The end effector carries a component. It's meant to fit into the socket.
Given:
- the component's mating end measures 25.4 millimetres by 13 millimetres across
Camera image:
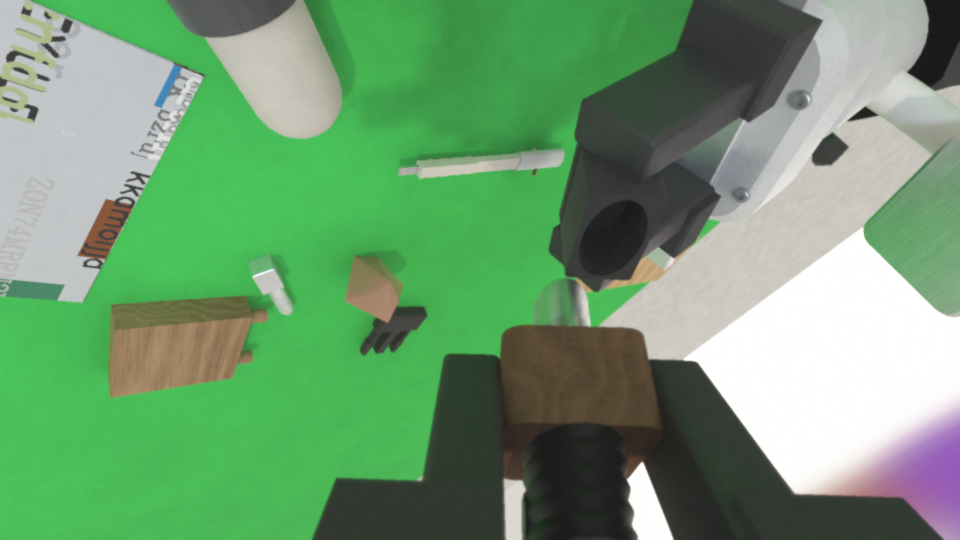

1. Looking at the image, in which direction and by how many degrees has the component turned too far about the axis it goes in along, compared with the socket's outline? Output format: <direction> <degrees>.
counterclockwise 3

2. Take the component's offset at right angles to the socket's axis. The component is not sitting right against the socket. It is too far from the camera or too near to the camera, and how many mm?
Too far from the camera, by 9.2 mm.

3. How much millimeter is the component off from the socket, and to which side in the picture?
14.5 mm to the left

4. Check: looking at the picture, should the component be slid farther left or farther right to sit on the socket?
Farther right
